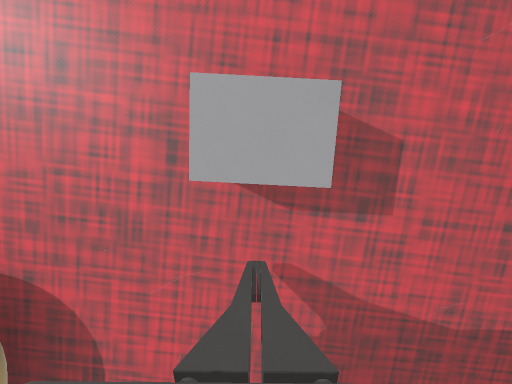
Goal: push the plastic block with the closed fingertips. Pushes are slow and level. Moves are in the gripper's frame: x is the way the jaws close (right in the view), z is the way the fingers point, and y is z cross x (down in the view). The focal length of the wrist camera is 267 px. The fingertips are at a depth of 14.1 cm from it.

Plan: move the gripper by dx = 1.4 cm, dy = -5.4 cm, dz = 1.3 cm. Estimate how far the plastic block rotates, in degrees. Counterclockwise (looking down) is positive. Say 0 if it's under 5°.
15
